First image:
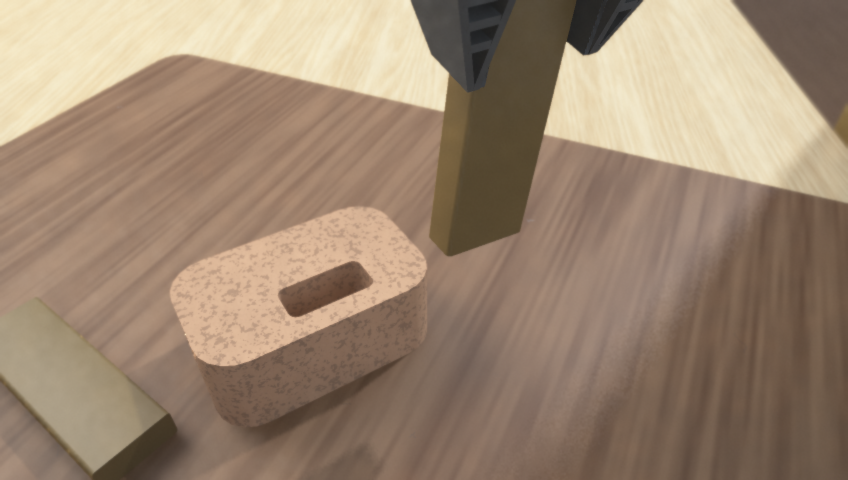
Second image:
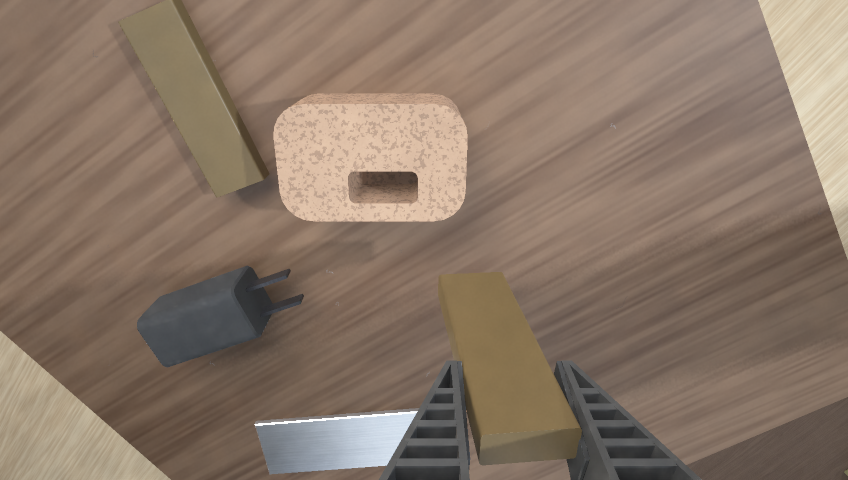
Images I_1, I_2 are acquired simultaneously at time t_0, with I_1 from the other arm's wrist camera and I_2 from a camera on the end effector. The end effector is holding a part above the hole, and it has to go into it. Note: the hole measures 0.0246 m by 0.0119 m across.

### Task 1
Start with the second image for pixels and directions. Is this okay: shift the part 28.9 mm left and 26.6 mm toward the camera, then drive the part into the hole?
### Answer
No. Swing the part's tail end 5° left, pivoting on its tip. Then make that move, and slide it straight in.
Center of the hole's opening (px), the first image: (325, 287)
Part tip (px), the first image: (475, 233)
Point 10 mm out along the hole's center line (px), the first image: (321, 260)
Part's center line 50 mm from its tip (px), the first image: (514, 22)
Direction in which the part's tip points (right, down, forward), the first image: [-0.09, 0.77, 0.64]
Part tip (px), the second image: (470, 284)
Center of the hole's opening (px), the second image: (383, 187)
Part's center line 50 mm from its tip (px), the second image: (508, 388)
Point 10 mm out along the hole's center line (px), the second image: (381, 196)
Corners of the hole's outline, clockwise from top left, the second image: (347, 171), (417, 171), (417, 203), (349, 203)
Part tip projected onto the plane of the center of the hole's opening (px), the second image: (464, 253)
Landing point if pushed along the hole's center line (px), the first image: (470, 304)

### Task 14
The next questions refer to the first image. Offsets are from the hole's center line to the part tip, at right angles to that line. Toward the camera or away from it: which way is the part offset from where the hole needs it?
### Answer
Toward
